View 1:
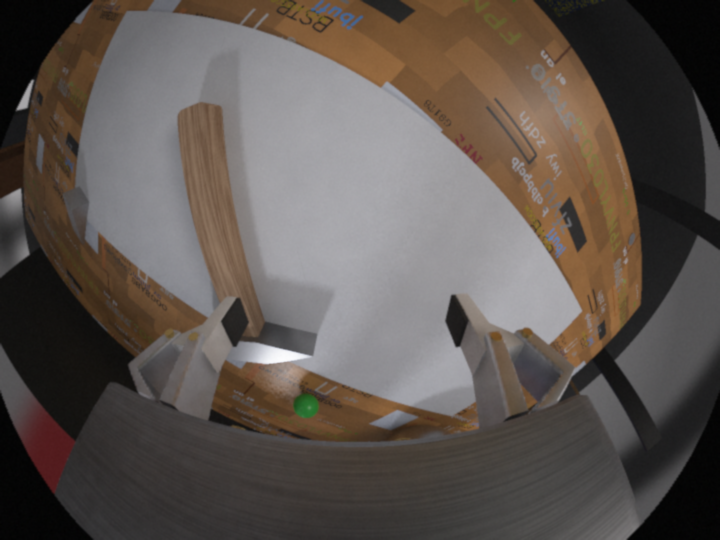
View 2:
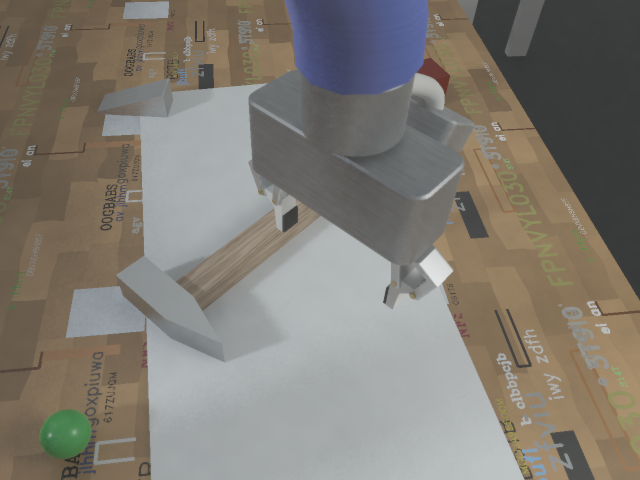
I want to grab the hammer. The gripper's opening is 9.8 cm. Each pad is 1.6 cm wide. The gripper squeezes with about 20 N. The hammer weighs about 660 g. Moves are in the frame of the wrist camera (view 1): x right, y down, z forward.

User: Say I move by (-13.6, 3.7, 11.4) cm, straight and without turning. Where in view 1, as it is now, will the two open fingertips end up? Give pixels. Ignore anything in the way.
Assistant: (192, 319) and (264, 324)

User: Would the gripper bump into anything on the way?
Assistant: Yes

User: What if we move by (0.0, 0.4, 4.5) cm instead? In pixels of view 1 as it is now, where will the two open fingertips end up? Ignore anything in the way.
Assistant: (275, 304) and (422, 302)

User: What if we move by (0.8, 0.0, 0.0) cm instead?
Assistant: (260, 310) and (463, 307)

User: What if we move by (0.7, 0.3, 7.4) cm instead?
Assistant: (296, 299) and (421, 297)

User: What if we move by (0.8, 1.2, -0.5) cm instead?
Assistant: (255, 337) and (464, 334)

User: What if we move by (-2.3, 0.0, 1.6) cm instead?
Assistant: (223, 303) and (394, 304)

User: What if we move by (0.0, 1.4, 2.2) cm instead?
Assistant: (263, 327) and (432, 326)
